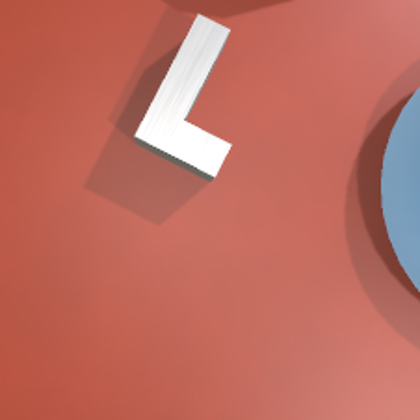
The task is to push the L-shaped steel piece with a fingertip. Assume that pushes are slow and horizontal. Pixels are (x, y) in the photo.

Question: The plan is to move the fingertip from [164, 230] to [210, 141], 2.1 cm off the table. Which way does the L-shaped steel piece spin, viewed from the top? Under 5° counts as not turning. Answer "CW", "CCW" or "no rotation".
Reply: CCW
